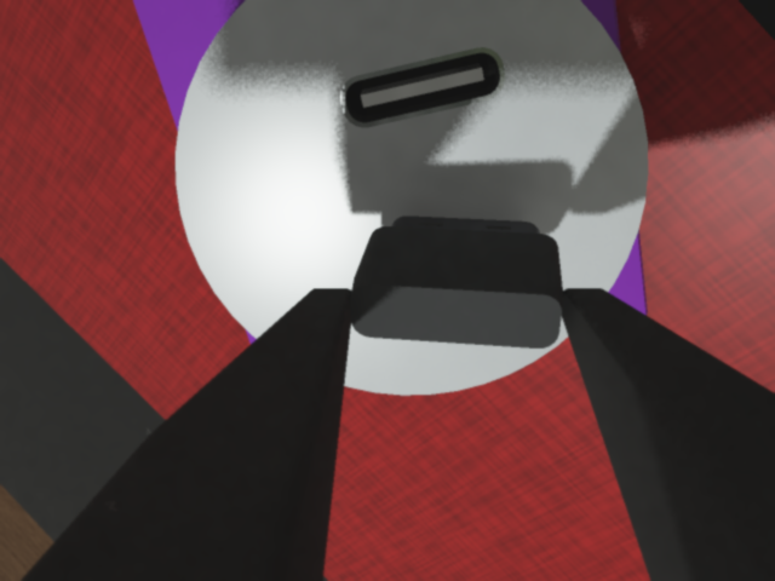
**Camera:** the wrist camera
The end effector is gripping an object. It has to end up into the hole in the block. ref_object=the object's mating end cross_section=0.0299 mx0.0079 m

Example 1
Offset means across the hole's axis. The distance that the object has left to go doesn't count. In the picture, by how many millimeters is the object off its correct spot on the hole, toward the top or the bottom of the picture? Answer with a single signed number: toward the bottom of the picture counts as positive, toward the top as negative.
+28.1 mm
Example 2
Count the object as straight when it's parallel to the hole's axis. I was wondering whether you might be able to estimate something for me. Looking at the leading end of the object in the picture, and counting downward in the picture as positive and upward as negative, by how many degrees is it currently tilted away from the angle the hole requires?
-6°
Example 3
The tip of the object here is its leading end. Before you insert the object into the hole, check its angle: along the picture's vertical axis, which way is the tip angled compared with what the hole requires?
Up
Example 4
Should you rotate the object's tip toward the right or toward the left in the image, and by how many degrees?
Toward the left, 7°
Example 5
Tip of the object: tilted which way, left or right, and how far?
7° to the right
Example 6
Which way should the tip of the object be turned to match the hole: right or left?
Left
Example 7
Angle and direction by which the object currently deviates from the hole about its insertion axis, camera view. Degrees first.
13° clockwise
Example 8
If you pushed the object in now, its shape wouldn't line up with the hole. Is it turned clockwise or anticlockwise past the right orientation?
It's turned clockwise past it.
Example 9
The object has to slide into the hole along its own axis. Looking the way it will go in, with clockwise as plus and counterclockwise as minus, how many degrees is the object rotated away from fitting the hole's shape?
+13°
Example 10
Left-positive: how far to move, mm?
8.7 mm
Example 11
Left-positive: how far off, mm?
-8.7 mm
